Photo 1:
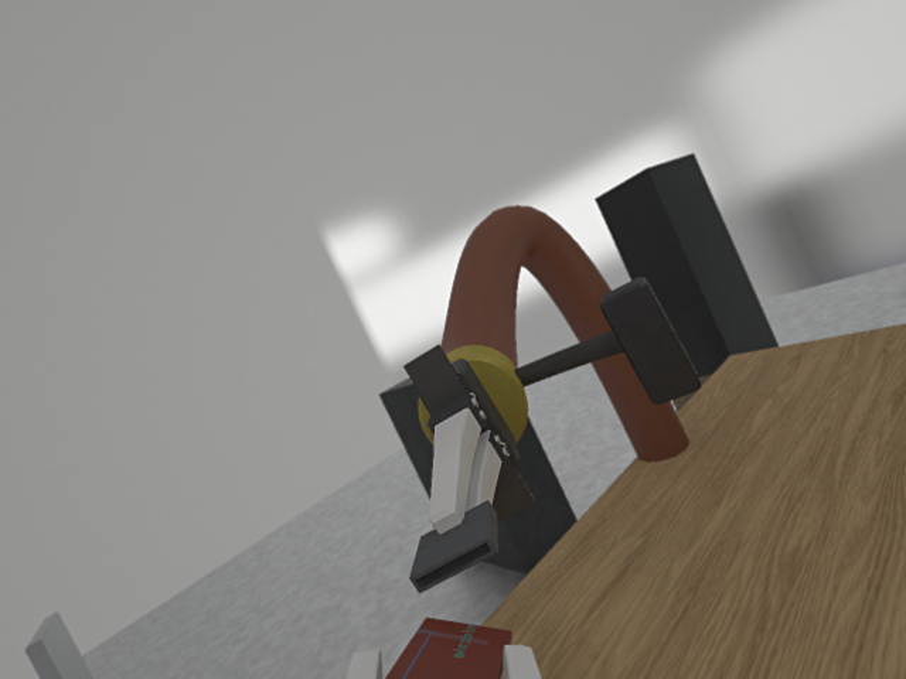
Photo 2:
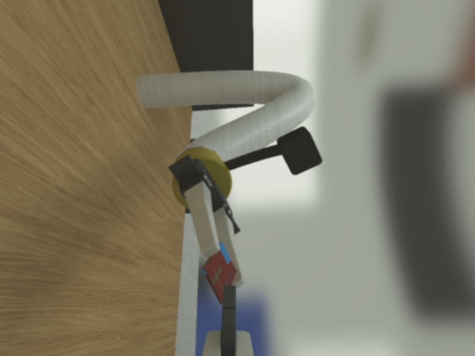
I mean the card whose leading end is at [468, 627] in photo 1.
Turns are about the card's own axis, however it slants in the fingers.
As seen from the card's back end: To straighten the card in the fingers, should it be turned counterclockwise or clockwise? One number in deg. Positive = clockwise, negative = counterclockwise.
-1

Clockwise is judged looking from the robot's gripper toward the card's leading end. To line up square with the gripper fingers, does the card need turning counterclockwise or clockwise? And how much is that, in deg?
counterclockwise, 1°
